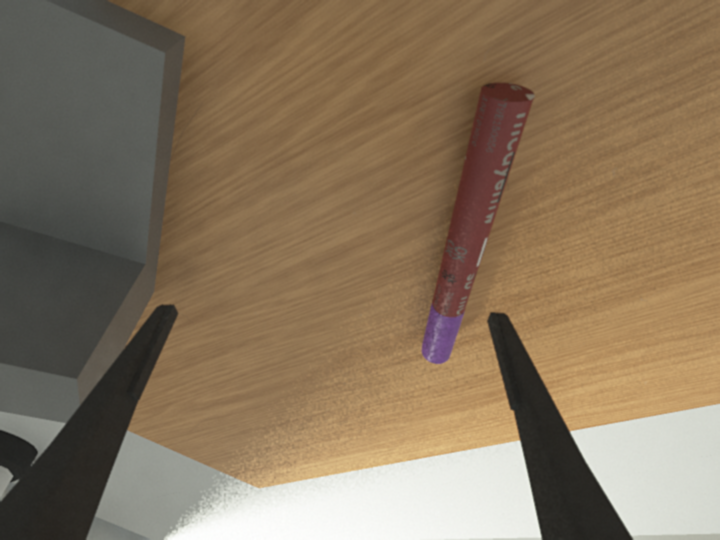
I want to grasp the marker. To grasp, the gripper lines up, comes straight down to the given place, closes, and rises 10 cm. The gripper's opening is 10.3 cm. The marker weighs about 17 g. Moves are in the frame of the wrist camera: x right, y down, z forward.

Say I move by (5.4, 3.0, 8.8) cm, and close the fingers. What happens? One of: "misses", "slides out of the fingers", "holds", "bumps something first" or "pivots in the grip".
holds

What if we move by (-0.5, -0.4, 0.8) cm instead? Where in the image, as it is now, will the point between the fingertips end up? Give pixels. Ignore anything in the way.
(320, 299)

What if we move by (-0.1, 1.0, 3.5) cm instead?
(335, 327)
